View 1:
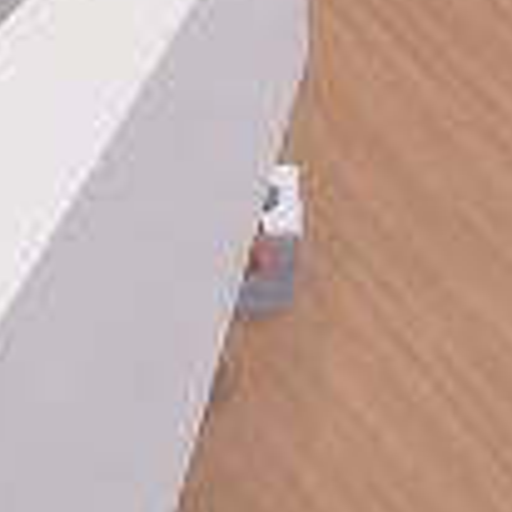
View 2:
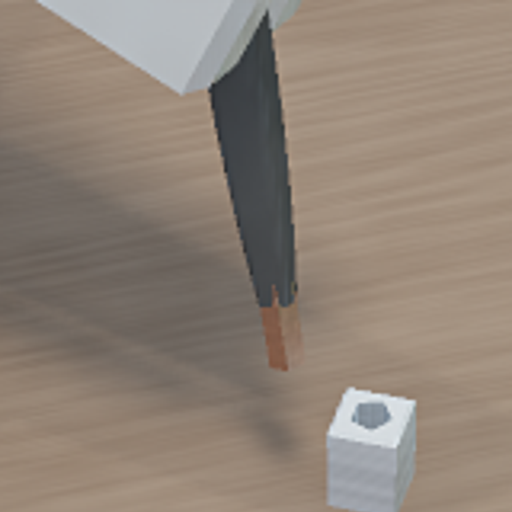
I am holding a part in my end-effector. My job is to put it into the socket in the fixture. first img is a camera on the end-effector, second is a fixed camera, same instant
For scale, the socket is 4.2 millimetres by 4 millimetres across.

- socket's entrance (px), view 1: (257, 196)
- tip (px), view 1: (247, 256)
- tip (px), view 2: (288, 363)
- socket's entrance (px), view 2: (371, 415)
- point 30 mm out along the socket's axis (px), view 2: (371, 172)
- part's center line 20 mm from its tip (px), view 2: (257, 171)
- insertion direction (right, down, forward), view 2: [0.06, 0.58, 0.81]
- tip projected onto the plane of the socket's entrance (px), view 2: (288, 390)
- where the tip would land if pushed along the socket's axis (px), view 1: (244, 286)
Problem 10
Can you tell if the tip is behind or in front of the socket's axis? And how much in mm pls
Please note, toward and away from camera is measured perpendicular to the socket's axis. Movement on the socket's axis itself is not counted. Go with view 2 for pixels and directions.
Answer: 3.7 mm behind
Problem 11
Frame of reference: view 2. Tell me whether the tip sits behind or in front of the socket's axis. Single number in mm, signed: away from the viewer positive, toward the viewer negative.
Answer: 3.7
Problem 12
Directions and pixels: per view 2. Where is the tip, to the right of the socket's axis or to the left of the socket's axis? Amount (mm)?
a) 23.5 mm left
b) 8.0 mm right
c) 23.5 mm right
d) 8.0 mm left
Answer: d
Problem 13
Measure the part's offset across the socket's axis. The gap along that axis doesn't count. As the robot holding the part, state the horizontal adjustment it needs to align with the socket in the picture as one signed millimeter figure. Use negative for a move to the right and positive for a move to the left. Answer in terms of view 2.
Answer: -8.0 mm
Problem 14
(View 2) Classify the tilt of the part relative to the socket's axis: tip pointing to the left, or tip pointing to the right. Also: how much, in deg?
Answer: 7° right
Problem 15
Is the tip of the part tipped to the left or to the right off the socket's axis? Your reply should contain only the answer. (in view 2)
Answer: right
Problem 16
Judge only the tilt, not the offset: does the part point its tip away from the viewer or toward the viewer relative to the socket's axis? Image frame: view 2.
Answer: toward
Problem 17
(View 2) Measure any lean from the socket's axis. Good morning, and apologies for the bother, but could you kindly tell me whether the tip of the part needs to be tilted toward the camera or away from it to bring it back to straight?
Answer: Away
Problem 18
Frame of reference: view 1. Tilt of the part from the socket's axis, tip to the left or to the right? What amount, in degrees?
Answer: Can't tell exactly from this view: somewhere between 10° left and 19° right. I'd look again from closer, or from another side.
